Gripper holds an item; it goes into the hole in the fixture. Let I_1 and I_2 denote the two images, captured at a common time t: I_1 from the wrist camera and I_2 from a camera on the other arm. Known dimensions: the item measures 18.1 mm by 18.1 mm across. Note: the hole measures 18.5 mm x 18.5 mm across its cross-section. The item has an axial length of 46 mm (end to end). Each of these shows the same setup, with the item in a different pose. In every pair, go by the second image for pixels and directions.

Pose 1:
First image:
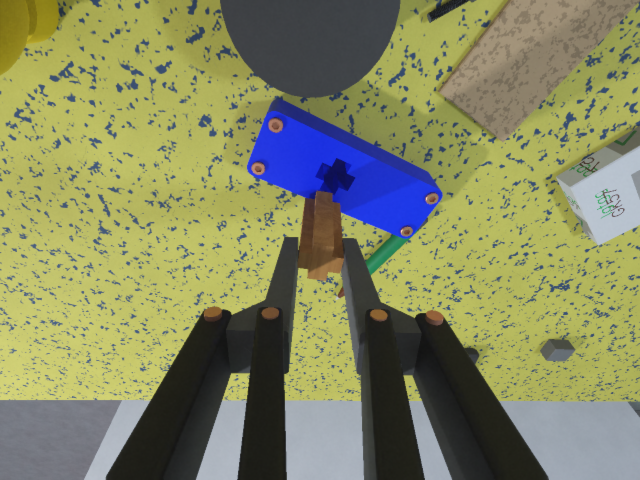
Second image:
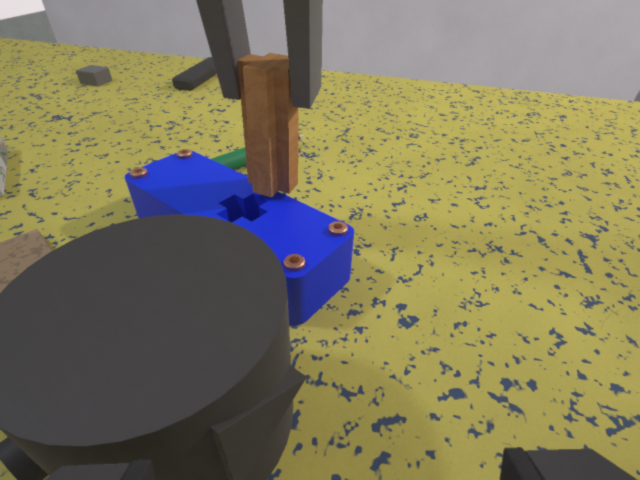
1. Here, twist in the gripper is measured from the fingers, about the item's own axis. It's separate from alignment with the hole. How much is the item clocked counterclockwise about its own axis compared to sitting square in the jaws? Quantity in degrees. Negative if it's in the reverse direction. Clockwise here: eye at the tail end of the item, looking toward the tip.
-7

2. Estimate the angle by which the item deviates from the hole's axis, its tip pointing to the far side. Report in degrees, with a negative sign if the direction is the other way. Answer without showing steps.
+2

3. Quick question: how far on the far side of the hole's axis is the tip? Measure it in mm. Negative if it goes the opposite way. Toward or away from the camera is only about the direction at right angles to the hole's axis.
+11.9
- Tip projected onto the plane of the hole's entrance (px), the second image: [273, 188]
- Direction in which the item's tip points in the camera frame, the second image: [-0.05, 0.76, 0.65]

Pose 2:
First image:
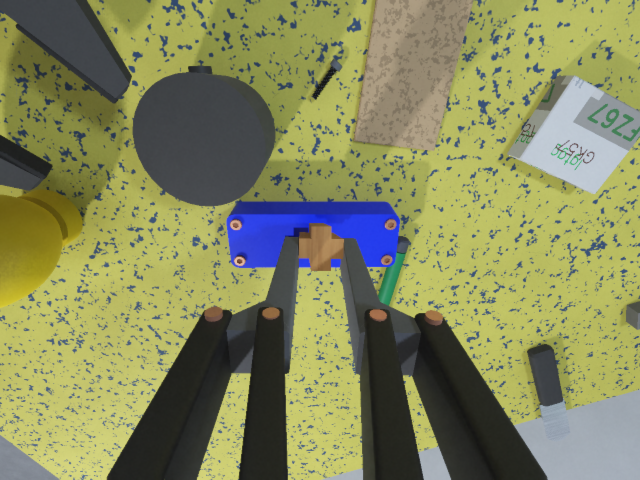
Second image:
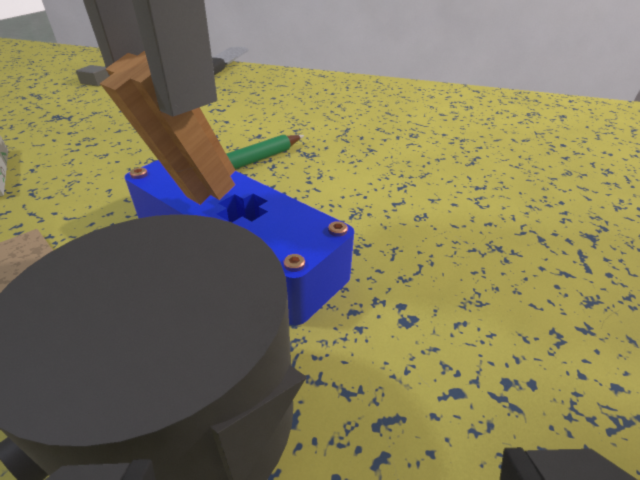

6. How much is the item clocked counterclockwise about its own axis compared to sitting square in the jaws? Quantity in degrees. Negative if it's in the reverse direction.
0

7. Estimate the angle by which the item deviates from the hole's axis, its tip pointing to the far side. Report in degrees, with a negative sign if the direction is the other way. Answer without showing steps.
+11

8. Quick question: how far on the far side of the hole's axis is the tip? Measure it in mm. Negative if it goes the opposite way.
+3.3
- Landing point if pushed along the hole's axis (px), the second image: [215, 205]
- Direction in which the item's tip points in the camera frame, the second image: [0.22, 0.56, 0.80]
